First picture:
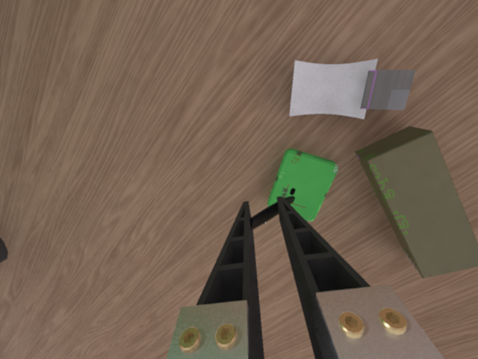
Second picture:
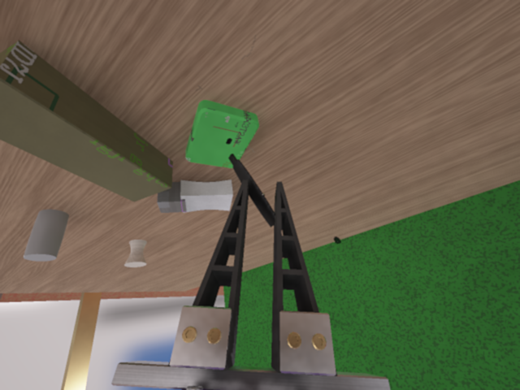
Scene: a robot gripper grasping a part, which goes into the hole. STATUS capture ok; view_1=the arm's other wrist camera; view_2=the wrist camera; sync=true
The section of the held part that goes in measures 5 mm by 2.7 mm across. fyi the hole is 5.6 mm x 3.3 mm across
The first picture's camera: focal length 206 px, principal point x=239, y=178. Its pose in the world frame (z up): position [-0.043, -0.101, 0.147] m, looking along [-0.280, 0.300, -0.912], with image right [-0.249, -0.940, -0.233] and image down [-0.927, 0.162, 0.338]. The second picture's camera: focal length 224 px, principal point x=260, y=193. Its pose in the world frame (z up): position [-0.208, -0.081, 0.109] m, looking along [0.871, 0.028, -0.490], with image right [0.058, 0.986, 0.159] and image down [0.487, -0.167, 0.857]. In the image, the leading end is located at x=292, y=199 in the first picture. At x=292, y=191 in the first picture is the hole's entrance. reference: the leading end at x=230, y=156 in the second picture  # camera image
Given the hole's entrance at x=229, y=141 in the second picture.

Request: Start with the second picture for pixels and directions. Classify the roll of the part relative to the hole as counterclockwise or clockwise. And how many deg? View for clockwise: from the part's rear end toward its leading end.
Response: Hard to tell from this view: somewhere between 18.0° clockwise and 18.0° counterclockwise. I'd look again from closer, or from another side.
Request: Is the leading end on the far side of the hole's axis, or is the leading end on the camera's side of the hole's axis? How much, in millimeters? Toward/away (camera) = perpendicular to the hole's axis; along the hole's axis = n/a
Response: camera's side, 0.2 mm
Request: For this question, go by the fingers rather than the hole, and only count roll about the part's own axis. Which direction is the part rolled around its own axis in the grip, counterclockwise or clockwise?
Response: clockwise
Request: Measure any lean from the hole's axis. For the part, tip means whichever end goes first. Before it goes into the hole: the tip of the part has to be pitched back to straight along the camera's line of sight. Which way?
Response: Away from the lens
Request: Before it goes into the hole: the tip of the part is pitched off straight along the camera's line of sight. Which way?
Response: Toward the lens
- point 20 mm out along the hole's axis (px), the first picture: x=292, y=204
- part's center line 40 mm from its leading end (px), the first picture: x=259, y=218
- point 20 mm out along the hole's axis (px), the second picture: x=232, y=166
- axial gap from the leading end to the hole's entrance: 12.2 mm
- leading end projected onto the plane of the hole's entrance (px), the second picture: x=229, y=141
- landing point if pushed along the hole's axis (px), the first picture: x=292, y=191
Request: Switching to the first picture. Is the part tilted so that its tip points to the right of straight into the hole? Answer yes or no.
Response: yes
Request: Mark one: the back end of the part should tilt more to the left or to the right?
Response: right
